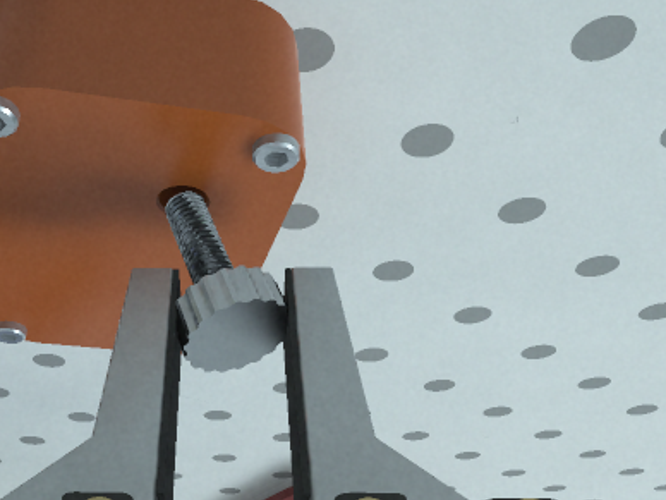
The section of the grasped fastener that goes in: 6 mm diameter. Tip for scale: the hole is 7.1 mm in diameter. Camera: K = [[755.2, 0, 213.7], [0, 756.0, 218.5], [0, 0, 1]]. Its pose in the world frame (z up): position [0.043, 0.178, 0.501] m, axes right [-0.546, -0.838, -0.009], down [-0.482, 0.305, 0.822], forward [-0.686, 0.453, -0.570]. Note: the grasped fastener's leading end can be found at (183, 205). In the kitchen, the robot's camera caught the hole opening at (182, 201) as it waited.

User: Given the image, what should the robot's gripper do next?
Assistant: Tilt the grasped fastener's tail end 18° left and 11° away from the camera, pivoting on its tip. Shift the grasped fastener 0.7 mm away from the camera. Then guide it straight in.
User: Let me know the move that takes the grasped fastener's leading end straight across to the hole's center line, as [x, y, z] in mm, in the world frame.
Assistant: [-0.5, 0.5, 0.0]
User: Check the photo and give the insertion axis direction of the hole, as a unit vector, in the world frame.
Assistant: [0.00, 0.00, -1.00]
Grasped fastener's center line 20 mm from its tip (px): (227, 309)
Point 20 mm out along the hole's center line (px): (178, 323)
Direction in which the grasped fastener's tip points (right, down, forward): [-0.31, -0.68, 0.67]
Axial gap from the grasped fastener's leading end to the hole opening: 1.1 mm
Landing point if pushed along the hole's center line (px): (183, 199)
